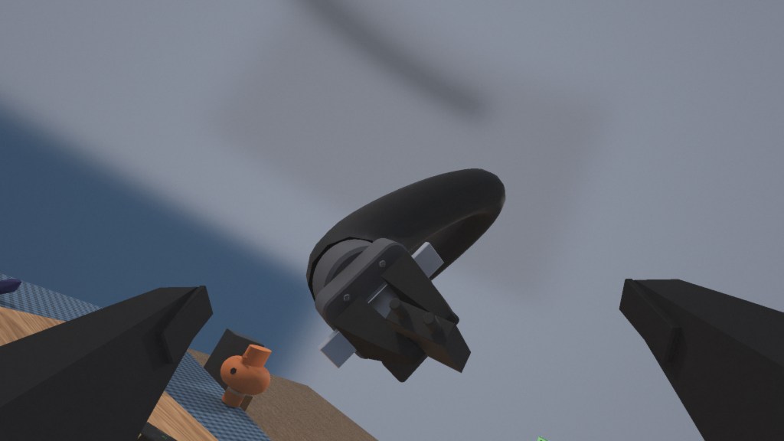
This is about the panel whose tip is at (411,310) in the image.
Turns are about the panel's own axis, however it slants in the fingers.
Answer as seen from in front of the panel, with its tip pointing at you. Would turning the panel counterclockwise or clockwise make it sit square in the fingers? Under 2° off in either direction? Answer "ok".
Clockwise
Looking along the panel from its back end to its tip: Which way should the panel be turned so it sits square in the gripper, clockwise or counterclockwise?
Counterclockwise
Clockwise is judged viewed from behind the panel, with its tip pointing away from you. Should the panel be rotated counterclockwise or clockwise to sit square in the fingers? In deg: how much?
Counterclockwise, 16°
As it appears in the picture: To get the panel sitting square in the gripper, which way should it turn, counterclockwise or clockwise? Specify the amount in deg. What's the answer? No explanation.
Clockwise, 16°
